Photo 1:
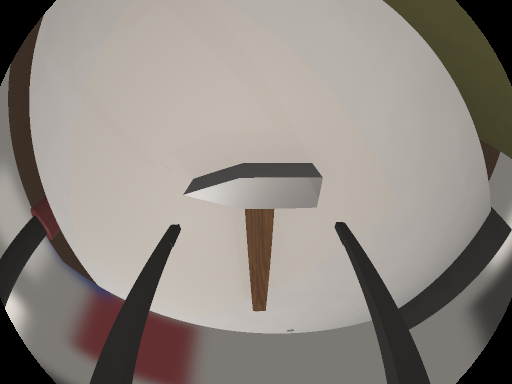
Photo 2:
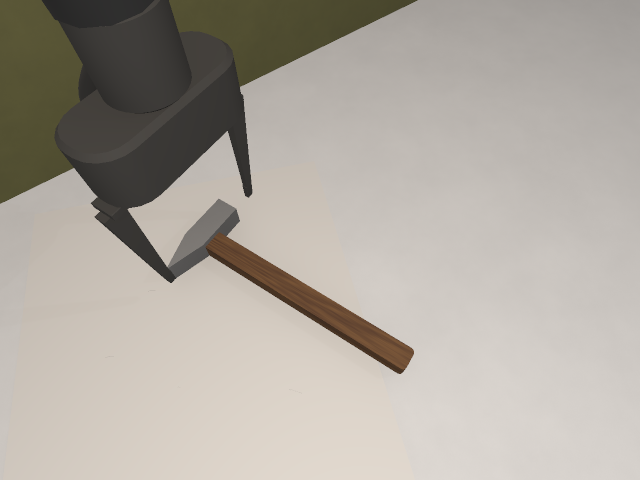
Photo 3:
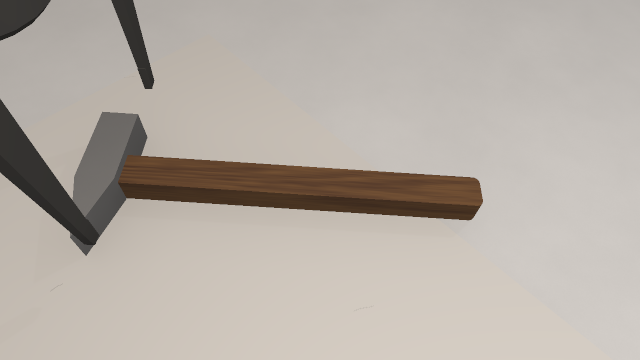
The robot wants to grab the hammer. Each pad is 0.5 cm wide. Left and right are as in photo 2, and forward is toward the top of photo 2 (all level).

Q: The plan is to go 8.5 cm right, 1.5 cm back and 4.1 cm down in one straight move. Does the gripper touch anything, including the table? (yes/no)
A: yes
